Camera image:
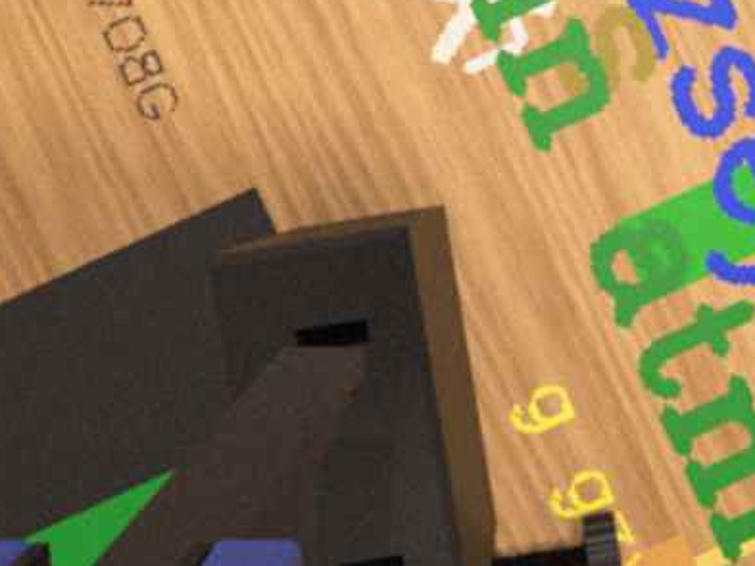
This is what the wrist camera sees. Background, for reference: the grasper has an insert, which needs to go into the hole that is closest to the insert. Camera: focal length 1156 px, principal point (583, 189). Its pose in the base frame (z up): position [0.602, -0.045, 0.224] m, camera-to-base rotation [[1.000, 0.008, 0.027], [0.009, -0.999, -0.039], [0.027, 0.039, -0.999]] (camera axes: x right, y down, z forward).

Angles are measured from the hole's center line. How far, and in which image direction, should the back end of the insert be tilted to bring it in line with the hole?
2° to the right

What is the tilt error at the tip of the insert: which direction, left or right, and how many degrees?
Right, 2°

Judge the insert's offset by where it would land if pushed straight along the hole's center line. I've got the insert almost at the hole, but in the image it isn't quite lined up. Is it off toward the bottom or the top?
top

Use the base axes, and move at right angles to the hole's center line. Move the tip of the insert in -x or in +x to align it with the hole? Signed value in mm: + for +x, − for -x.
-3.5

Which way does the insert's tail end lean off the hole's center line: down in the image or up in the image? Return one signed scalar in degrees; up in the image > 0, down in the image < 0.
-7

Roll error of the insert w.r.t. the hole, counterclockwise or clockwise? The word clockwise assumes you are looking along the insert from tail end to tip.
clockwise

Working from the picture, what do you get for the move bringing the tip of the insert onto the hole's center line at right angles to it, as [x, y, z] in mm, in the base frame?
[-3.5, -1.6, 0.0]

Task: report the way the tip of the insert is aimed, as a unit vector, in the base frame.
[0.03, 0.12, -0.99]

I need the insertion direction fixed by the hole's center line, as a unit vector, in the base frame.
[0.00, 0.00, -1.00]
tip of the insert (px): (325, 386)
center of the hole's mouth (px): (336, 360)
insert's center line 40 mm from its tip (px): (224, 534)
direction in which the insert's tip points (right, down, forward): [0.00, -0.16, 0.99]

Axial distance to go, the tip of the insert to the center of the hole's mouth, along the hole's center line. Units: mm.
Can't tell exactly when looking along the axis: probably 18 to 36 mm. A side view would settle it.
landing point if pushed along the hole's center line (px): (360, 349)
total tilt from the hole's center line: 7°
